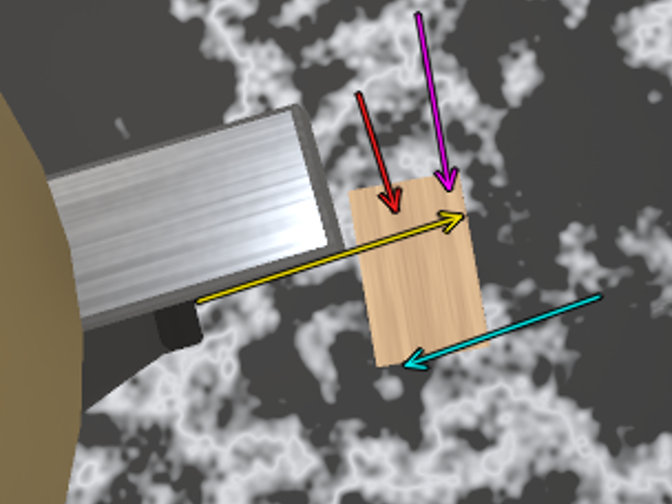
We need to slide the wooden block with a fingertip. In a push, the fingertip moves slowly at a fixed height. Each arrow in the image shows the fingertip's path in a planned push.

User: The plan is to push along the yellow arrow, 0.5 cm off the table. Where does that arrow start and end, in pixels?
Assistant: From [197, 301] to [460, 216]

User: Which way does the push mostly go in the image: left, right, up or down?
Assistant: right

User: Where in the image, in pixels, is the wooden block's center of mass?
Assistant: [420, 269]

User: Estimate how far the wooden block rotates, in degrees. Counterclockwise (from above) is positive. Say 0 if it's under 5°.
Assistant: -58
